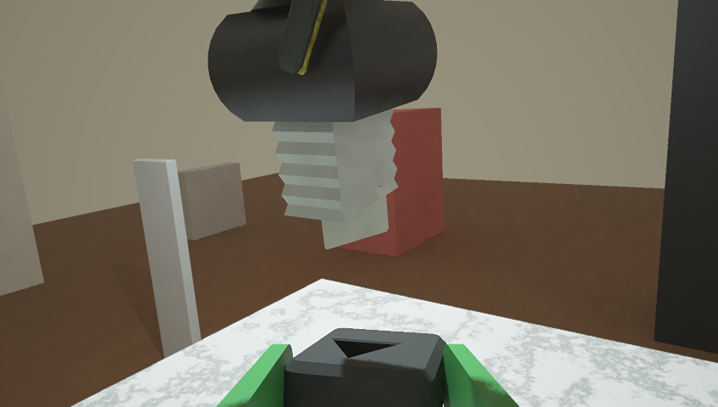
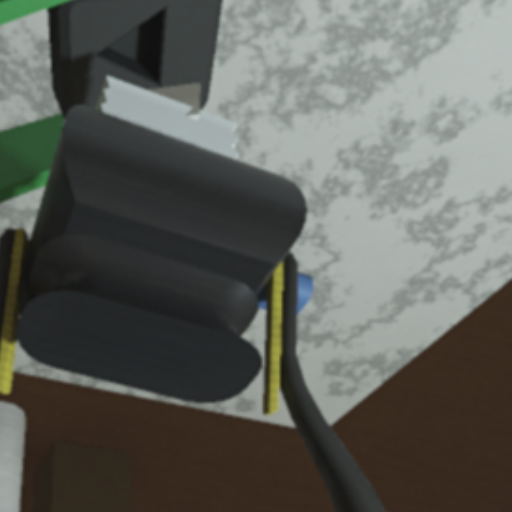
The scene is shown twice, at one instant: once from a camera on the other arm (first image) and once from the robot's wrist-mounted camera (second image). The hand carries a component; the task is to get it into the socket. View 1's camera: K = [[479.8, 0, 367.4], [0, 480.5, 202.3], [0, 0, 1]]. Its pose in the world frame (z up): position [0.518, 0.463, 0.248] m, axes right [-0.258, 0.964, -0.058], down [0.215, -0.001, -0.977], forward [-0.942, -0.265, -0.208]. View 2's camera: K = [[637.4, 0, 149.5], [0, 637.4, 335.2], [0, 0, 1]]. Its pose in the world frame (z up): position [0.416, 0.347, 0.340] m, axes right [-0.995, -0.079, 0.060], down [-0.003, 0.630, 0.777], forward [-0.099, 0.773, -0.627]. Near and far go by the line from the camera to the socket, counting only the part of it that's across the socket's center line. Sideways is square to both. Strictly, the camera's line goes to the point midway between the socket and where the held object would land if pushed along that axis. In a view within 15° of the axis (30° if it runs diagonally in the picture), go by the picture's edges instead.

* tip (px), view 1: (348, 234)
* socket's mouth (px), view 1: (361, 345)
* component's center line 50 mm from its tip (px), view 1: (327, 36)
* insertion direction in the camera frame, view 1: [-0.01, 1.00, -0.04]
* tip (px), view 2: (160, 110)
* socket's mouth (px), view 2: (140, 50)
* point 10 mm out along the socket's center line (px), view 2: (153, 71)
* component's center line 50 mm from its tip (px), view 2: (147, 270)
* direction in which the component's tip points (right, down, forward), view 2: [0.06, -0.77, 0.63]
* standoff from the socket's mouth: 30 mm
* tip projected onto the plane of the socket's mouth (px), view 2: (121, 43)
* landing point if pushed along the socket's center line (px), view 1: (347, 349)
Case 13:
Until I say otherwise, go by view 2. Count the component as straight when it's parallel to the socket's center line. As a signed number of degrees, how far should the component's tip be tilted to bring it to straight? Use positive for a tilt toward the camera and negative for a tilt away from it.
+12°
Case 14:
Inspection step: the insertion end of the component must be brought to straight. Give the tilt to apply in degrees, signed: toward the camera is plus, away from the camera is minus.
12°
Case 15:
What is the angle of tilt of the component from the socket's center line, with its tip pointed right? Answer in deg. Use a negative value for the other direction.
18
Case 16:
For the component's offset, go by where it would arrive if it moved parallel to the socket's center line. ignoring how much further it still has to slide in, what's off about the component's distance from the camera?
it's too close
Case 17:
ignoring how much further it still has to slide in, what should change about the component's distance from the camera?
make it farther
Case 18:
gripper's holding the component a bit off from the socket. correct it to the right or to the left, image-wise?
to the right
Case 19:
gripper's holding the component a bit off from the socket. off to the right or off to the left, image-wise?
to the left
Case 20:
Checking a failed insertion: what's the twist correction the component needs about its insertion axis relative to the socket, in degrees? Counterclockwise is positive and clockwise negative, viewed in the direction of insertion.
16°
